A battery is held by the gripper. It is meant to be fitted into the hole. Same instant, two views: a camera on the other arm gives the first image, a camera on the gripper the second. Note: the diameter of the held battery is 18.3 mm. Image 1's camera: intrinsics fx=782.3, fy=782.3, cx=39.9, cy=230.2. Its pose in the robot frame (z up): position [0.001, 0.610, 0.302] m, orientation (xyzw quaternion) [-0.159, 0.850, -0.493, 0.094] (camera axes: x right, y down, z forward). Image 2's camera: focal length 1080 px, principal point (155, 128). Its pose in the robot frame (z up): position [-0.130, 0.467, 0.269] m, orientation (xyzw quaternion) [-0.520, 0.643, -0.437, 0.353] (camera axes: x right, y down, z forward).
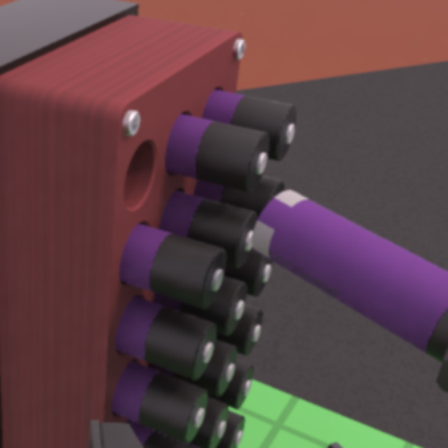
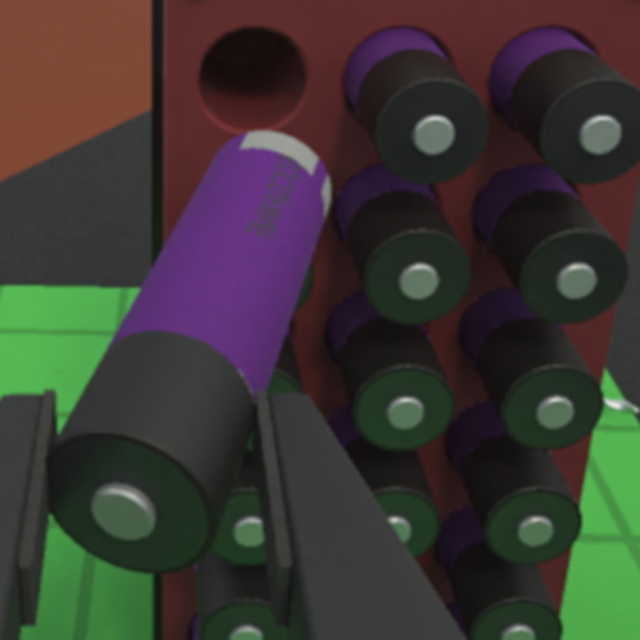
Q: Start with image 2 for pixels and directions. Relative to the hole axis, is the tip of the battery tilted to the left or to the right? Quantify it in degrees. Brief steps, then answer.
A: Tip at (269, 185)
50 mm back along its center line: (170, 405)
If it were straight, that would be at (318, 384)
The difference has a component of 150.3 px to the left
At about 9.35 px/mm, that's 150.3 / 9.35 = 16.1 mm
Its rear end leans asin(16.1 / 50) = 19° that way, so its tip points to the right
So: right, 19 deg
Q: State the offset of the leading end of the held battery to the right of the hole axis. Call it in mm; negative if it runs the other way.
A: -1.5
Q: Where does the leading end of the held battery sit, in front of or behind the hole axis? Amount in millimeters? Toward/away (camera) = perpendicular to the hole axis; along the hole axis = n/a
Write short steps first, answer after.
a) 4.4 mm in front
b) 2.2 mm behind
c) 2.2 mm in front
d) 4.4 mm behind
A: Image 2: tip at (269, 185), hole at (252, 81)
Image 1: tip at (273, 221), hole at (141, 175)
Let g be the gap along the axis, d the offset away from image 2's camera, and s the offset to the right in image 2
s ≈ -1.5 mm
In image 2 it looks 15.5 mm out along the axis: 0.34 g + 0.94 d + 0.01 s = 15.5
In image 1 it looks 36.6 mm out along the axis: 0.92 g + 0.26 d + 0.28 s = 36.6
Solving: g = 39.6 mm, d = 2.2 mm
So: b
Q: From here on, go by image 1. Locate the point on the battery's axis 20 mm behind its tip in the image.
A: (339, 257)
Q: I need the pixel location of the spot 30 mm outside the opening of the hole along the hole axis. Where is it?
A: (241, 201)
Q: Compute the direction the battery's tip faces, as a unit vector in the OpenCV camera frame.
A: [-0.62, -0.46, 0.63]
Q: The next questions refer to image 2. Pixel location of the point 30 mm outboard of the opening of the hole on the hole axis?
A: (269, 144)
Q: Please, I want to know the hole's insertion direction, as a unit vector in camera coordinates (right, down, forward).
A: [0.00, -0.37, 0.93]
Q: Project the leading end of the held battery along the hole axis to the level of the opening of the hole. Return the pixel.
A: (247, 95)
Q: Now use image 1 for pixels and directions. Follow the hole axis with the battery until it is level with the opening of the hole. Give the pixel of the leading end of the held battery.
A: (139, 184)
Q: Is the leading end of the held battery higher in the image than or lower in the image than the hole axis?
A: lower
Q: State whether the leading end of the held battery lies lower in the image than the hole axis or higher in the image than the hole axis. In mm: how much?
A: lower, 2.7 mm
